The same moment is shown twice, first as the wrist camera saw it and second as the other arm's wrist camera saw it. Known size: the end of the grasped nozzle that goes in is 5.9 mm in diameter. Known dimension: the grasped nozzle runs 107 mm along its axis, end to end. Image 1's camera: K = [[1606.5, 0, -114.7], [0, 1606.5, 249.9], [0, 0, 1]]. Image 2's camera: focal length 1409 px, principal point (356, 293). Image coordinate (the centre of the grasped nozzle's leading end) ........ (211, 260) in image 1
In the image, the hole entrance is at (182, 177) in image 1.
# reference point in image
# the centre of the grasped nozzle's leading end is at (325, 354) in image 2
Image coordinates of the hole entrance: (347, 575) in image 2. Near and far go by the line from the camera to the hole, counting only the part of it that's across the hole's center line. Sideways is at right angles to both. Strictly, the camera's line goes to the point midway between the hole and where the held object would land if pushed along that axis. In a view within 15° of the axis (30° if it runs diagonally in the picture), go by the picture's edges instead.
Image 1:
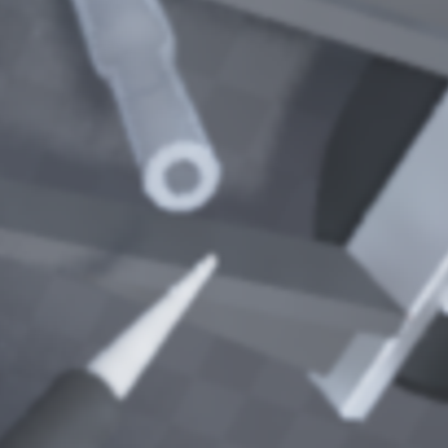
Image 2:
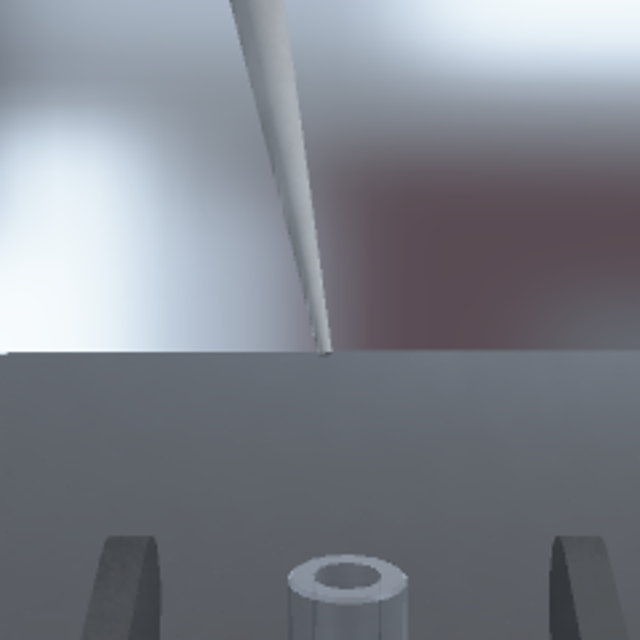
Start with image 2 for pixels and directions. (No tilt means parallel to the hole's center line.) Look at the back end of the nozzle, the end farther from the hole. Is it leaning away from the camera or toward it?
Away

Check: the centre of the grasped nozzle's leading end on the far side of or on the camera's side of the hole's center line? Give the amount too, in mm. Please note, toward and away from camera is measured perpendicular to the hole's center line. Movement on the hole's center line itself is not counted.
1.8 mm to the camera's side

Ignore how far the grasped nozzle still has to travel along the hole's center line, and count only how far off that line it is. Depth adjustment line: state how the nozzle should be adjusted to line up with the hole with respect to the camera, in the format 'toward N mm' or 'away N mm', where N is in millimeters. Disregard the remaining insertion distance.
away 1.8 mm
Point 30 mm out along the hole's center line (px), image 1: (218, 271)
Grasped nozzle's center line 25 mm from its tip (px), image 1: (143, 337)
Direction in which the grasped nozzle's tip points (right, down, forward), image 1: [0.51, -0.40, 0.77]
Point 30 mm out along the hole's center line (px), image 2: (350, 260)
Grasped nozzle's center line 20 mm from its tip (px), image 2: (286, 152)
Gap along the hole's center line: 21.8 mm
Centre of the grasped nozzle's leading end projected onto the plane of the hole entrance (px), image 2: (324, 583)
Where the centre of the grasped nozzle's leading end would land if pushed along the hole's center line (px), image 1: (186, 193)

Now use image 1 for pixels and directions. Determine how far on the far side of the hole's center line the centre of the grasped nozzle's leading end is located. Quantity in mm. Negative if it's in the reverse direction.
2.8

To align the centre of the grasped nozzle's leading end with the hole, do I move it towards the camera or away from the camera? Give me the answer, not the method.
Towards
